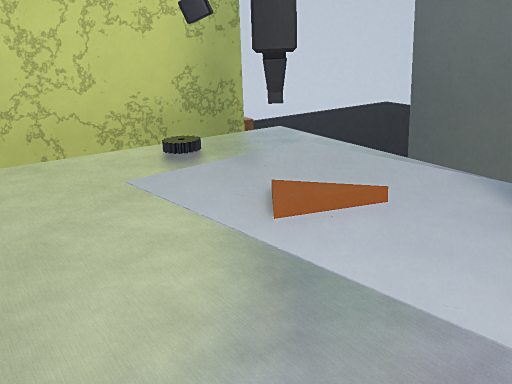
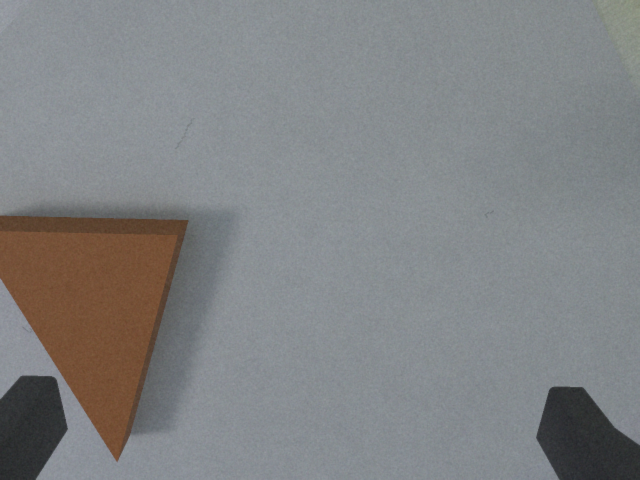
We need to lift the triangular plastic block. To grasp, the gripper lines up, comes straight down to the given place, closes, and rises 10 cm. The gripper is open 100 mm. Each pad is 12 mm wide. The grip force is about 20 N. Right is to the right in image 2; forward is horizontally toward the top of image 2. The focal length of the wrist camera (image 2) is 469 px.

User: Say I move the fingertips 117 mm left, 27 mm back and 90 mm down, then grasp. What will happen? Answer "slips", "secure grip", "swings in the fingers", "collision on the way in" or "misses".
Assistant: collision on the way in
